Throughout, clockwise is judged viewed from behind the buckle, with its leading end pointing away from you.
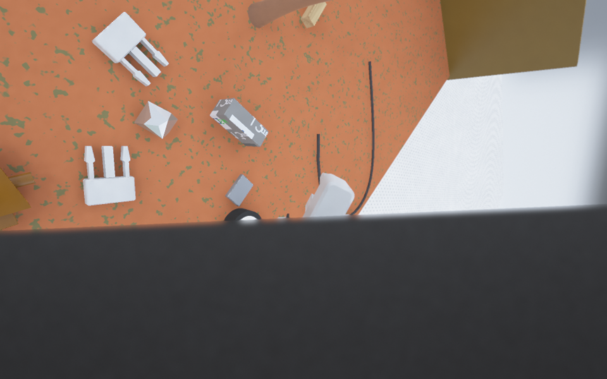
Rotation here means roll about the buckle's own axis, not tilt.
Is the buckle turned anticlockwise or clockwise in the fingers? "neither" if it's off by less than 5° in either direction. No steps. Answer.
clockwise
